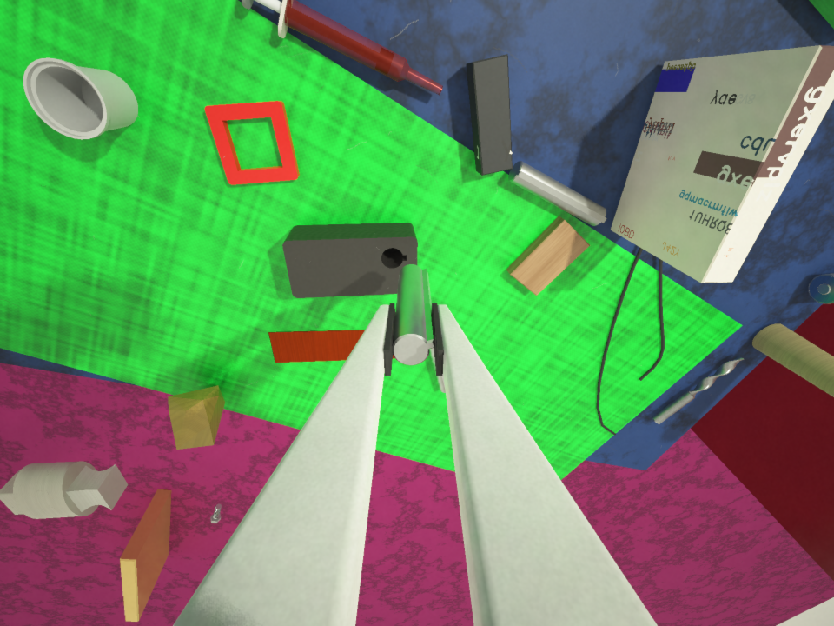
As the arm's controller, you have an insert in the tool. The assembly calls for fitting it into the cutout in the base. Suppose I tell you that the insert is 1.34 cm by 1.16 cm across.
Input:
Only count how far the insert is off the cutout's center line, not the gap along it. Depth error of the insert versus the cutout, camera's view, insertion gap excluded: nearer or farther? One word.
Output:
nearer

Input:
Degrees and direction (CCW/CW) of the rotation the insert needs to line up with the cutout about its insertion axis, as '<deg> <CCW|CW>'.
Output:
19 CW

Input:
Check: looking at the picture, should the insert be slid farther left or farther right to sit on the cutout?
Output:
Farther left

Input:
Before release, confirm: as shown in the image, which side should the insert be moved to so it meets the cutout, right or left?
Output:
Left

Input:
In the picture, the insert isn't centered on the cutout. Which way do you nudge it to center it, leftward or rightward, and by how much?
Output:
Leftward, 8.1 mm

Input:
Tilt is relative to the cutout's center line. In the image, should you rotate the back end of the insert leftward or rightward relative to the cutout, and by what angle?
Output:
Rightward, 5°

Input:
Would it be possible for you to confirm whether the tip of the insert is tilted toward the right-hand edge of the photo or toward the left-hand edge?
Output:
It is tilted toward the right-hand edge.

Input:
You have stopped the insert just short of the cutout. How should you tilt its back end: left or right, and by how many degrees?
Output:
Right, 5°

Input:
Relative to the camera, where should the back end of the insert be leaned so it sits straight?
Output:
Away from the camera

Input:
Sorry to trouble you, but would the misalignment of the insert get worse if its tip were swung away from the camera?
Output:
Yes
